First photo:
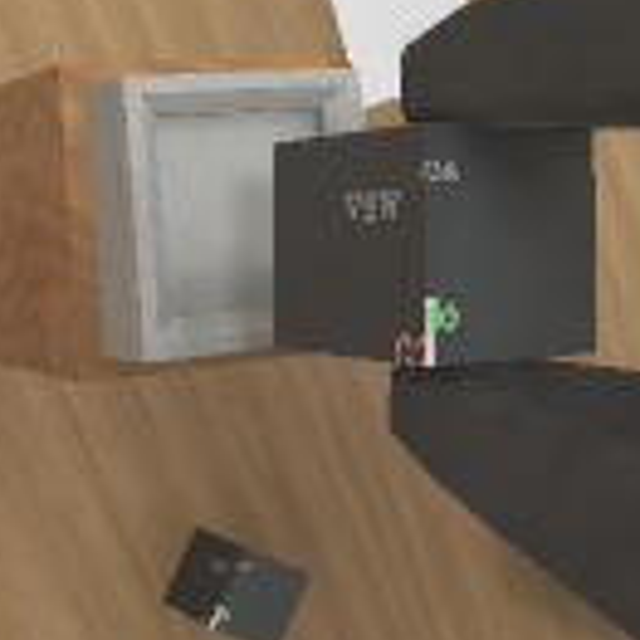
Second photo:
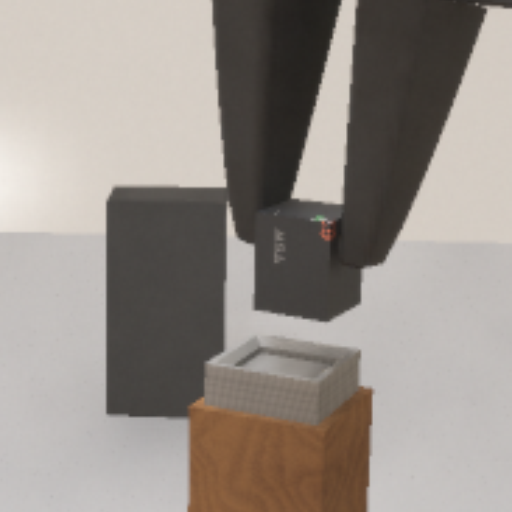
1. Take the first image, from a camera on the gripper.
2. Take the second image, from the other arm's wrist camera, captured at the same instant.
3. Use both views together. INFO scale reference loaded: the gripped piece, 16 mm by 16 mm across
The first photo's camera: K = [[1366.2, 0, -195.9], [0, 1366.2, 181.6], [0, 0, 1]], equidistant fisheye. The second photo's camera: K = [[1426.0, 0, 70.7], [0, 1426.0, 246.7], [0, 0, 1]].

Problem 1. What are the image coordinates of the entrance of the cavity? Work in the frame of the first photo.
(258, 209)
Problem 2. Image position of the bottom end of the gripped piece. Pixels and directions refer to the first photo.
(357, 244)
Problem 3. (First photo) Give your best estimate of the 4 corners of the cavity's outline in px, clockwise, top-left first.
(161, 114), (332, 105), (347, 299), (177, 320)
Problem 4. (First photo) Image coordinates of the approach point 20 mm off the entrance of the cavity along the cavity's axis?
(390, 201)
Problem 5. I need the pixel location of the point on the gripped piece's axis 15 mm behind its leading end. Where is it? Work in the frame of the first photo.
(470, 243)
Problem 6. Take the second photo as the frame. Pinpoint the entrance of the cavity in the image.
(284, 356)
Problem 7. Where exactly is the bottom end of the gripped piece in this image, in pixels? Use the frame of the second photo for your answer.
(307, 306)
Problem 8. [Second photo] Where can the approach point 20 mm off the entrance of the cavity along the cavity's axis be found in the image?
(286, 260)
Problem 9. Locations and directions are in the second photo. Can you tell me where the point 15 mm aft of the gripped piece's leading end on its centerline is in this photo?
(309, 234)
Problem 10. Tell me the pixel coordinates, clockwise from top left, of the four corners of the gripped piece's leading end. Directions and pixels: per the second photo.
(253, 309), (289, 292), (360, 303), (327, 322)
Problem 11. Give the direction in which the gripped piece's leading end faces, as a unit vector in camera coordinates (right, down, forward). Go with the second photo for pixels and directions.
[0.01, 0.97, 0.24]
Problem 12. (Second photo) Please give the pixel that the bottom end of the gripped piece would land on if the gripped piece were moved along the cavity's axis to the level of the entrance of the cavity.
(305, 354)
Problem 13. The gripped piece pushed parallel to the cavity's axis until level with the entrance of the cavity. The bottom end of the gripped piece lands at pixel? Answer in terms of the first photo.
(294, 245)
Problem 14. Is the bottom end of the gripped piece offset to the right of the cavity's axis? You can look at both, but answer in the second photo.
yes
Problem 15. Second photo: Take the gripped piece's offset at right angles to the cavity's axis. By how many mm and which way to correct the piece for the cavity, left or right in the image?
4 mm left
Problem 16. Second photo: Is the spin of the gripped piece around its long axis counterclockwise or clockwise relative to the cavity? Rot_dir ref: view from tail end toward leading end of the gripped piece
clockwise
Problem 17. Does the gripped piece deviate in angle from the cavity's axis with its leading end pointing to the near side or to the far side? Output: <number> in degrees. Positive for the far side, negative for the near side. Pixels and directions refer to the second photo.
0
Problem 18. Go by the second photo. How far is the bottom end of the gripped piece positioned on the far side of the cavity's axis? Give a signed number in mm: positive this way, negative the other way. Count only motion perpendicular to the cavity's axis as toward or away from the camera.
+2
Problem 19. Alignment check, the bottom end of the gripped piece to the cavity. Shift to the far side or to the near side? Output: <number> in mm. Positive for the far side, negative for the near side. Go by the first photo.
-4
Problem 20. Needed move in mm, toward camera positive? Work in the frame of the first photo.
4 mm
